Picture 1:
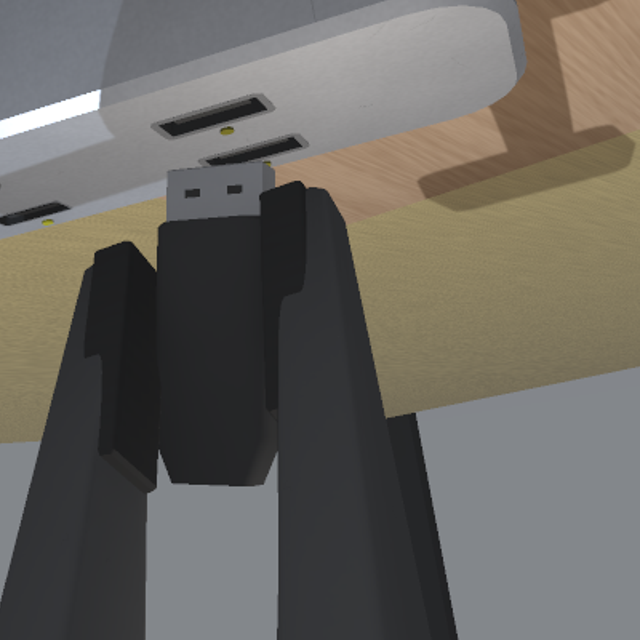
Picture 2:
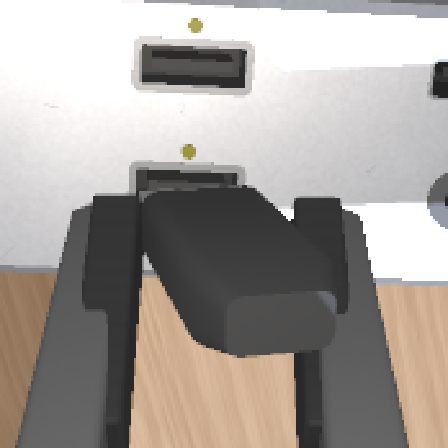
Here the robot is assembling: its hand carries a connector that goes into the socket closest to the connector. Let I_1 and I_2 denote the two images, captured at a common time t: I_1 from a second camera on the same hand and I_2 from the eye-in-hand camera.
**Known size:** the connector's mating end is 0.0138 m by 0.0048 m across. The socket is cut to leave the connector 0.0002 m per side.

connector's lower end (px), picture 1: x=220, y=169
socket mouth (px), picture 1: x=213, y=117
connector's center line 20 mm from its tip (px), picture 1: x=219, y=317
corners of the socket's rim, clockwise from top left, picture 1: x=157, y=125, x=255, y=96, x=268, y=109, x=173, y=136
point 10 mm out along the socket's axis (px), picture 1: x=223, y=186
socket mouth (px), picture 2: x=186, y=188
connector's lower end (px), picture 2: x=189, y=204
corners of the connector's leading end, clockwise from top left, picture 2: x=138, y=190, x=238, y=184, x=238, y=218, x=138, y=225
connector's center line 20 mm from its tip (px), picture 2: x=226, y=253
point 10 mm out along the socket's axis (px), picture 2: x=189, y=210
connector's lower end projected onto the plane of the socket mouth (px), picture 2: x=186, y=188
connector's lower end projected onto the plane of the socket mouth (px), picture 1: x=212, y=117
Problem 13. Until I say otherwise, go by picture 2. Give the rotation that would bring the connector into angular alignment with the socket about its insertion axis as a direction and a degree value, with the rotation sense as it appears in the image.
clockwise 3 deg
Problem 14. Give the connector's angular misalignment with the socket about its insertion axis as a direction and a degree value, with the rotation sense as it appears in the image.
anticlockwise 3 deg
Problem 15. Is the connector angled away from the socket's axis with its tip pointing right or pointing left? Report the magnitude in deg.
10° left
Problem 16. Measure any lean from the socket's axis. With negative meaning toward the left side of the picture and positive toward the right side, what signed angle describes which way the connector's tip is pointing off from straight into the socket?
-10°
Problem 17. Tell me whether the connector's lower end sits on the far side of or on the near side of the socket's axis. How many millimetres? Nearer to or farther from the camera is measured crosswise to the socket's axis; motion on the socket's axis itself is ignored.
0.0 mm
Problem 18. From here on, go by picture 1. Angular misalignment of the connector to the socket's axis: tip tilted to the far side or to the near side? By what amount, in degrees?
5° to the near side
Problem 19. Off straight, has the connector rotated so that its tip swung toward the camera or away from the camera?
Toward the camera
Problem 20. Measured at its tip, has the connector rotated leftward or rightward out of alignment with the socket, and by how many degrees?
Rightward, 9°
